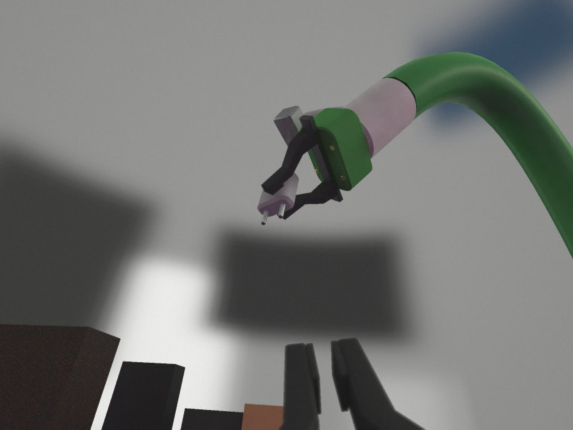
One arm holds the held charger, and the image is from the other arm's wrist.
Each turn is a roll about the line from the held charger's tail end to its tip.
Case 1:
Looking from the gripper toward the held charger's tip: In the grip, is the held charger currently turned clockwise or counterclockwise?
Clockwise
